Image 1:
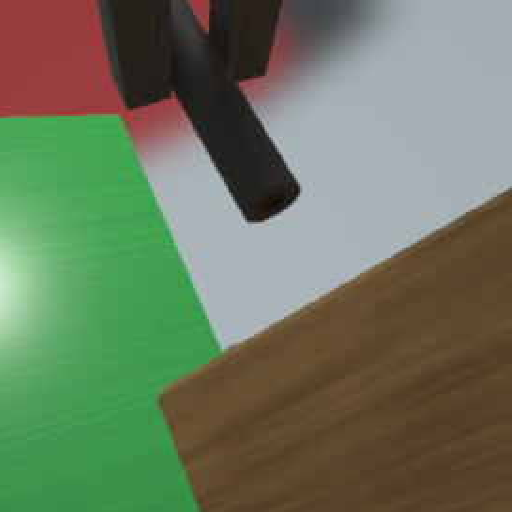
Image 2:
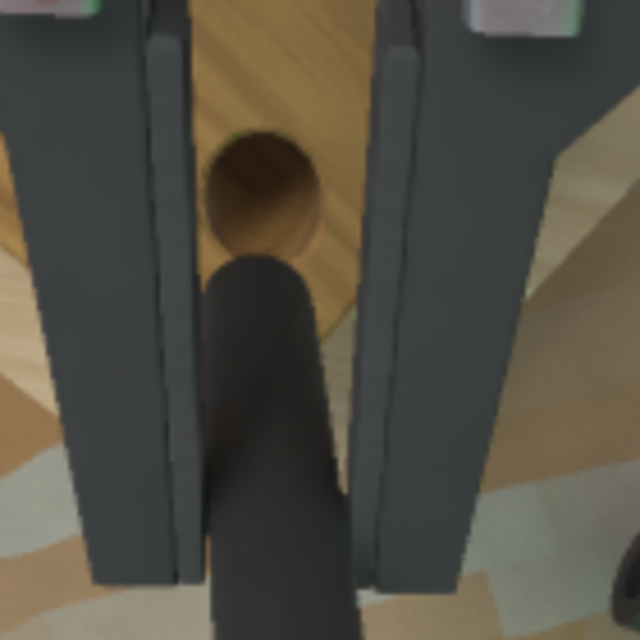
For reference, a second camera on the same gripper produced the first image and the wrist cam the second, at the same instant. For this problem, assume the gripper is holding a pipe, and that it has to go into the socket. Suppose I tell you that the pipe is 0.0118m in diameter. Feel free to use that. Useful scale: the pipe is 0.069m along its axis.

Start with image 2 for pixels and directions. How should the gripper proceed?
Swing the pipe's tail end 3° left, pivoting on its tip. Move the pipe 0.0007 m away from the camera. Then slide it straight in.
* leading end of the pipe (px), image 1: (272, 203)
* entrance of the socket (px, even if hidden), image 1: (339, 343)
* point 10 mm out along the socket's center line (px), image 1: (313, 293)
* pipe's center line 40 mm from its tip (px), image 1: (183, 51)
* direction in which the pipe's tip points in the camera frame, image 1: [0.43, 0.85, -0.30]
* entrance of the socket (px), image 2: (263, 205)
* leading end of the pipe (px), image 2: (256, 316)
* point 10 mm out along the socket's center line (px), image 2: (263, 243)
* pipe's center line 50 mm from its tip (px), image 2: (285, 611)
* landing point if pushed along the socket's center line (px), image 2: (259, 197)
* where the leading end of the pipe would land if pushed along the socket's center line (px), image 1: (342, 341)
